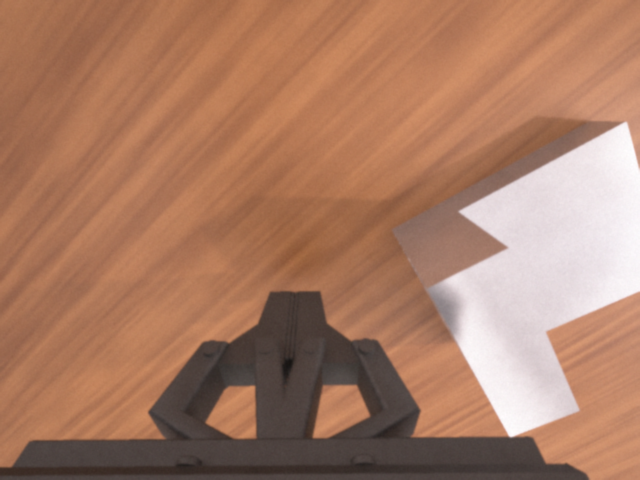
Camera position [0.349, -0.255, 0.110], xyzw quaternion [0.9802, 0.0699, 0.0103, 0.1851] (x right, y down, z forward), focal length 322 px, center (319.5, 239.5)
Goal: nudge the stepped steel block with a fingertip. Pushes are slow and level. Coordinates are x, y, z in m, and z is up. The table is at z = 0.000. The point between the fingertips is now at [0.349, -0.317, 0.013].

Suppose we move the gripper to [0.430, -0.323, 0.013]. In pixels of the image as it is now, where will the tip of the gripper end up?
[514, 343]

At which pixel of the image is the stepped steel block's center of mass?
[509, 277]

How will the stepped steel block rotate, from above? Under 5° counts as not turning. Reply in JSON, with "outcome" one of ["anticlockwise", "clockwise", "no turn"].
{"outcome": "anticlockwise"}
